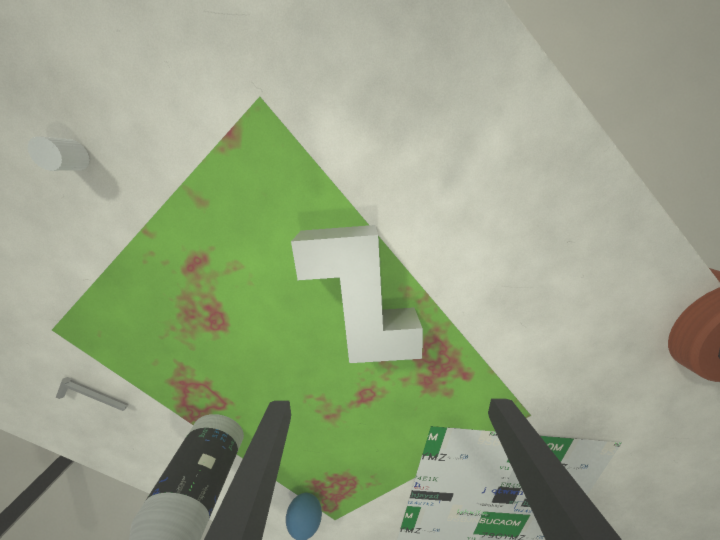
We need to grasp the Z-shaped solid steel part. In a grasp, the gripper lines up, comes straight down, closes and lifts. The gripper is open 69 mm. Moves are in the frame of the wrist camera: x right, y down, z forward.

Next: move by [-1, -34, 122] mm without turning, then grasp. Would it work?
Yes

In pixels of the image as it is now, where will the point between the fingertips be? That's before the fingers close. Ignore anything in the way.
[371, 286]

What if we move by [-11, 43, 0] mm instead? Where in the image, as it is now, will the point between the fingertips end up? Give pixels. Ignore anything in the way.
[358, 530]

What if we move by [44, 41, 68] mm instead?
[451, 417]

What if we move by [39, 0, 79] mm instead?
[436, 344]

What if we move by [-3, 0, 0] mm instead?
[381, 406]

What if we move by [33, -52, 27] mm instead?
[457, 259]

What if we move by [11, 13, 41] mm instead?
[403, 390]

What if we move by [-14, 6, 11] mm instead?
[351, 407]
